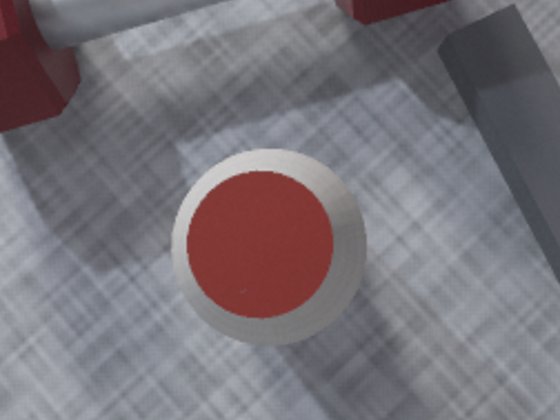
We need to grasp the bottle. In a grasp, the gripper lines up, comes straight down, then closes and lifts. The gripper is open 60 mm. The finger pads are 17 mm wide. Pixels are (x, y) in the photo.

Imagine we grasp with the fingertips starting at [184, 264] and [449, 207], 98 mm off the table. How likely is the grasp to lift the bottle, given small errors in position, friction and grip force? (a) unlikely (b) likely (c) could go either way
b
